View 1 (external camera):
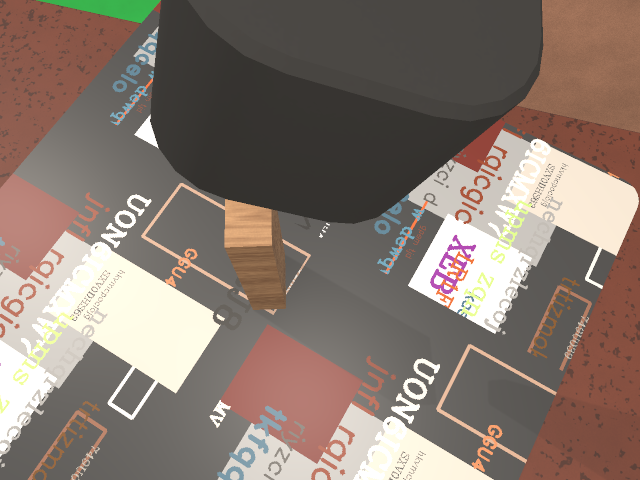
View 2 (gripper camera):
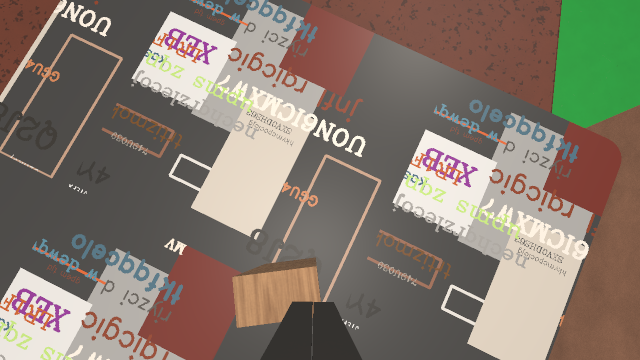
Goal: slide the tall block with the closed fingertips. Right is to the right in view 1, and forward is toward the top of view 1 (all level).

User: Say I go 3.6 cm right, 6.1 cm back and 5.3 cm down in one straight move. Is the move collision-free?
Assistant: Yes.
